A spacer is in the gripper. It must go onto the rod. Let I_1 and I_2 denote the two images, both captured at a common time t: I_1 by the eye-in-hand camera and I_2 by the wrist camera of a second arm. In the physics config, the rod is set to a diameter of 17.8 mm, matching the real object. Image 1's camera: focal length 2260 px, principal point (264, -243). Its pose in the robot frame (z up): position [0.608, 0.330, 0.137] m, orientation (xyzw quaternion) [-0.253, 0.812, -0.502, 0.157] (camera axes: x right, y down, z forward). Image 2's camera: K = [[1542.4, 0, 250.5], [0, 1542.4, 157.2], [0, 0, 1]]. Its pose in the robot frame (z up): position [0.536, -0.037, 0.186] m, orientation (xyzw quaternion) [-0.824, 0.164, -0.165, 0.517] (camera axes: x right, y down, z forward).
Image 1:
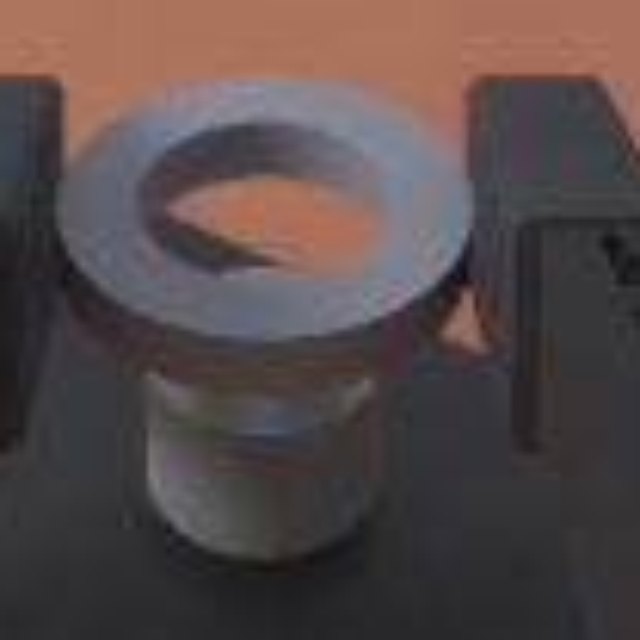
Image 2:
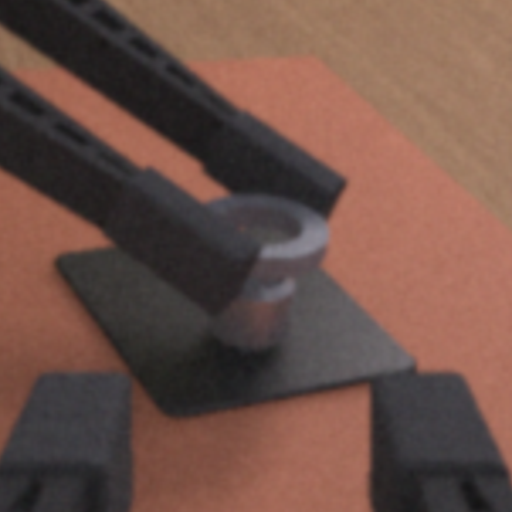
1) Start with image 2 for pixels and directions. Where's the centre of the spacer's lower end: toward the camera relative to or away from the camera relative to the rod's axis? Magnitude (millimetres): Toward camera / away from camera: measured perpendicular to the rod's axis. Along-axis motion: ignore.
0.0 mm
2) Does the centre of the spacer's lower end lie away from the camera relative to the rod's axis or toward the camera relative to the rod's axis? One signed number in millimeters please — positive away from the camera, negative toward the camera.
0.0
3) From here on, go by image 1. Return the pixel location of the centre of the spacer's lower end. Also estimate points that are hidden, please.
(264, 255)
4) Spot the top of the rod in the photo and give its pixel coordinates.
(264, 328)
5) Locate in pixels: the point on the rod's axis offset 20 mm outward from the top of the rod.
(263, 103)
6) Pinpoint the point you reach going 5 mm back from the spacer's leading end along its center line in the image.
(264, 199)
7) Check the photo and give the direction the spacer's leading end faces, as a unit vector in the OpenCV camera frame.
[0.00, 0.89, 0.45]
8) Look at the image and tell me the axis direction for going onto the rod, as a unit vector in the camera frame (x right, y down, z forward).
[0.00, 0.89, 0.45]
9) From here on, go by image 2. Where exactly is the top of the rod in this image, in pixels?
(255, 272)
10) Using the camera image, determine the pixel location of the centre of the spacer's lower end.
(258, 246)
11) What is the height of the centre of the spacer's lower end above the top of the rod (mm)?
6.7
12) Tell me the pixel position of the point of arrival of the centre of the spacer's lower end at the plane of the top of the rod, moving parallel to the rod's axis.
(254, 273)
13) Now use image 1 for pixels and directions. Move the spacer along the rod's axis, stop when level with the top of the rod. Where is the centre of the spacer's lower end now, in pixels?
(264, 327)
